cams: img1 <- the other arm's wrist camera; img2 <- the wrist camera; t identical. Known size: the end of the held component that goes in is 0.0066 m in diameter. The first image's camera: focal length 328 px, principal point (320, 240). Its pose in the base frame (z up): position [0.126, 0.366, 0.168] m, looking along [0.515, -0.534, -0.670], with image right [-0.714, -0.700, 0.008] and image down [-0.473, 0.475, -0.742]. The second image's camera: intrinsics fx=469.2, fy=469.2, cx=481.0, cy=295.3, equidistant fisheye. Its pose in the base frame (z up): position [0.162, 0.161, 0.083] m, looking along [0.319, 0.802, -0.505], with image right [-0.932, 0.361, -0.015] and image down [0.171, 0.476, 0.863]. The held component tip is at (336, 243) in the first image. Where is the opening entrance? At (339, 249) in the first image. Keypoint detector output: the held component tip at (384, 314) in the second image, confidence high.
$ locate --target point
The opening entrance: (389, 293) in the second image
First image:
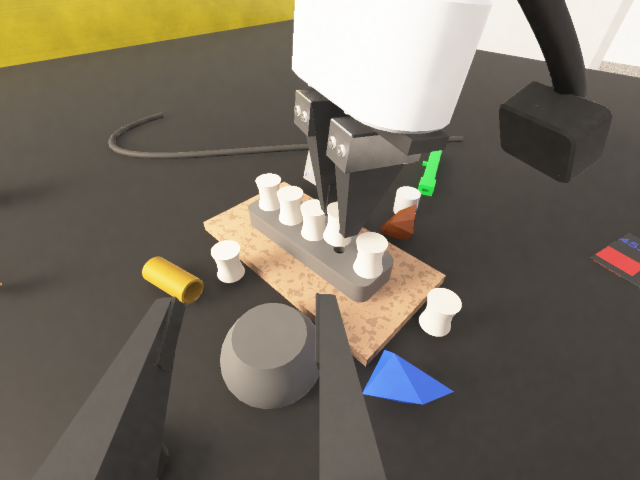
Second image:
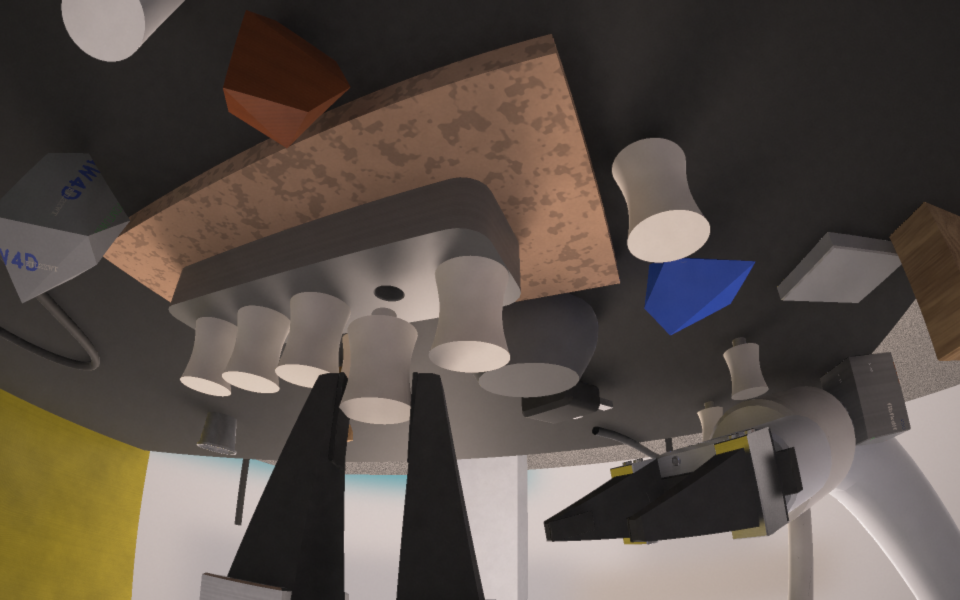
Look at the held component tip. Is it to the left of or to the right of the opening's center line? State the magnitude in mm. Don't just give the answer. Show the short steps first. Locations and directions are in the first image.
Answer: Tip at (336, 243), opening at (339, 249)
Gap along the axis ≈ 4.9 mm
Pushed straight in, it lands at (336, 248)
Its miss has a component of 3.7 px left
Scale that way ≈ 1.56 px/mm
Offset = 3.7 / 1.56 = 2.4 mm
Final answer: 2.4 mm left

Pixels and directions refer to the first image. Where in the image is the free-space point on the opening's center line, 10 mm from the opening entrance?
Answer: (340, 237)

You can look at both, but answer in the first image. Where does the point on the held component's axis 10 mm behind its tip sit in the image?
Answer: (338, 231)

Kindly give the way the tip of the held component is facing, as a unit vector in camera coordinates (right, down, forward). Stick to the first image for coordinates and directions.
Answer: [-0.09, 0.72, 0.68]

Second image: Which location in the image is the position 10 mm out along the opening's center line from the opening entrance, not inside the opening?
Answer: (384, 328)

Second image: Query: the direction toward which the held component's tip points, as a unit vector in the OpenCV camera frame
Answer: [-0.04, -0.82, 0.56]

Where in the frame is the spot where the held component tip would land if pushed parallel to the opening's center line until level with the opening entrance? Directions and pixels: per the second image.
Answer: (386, 297)
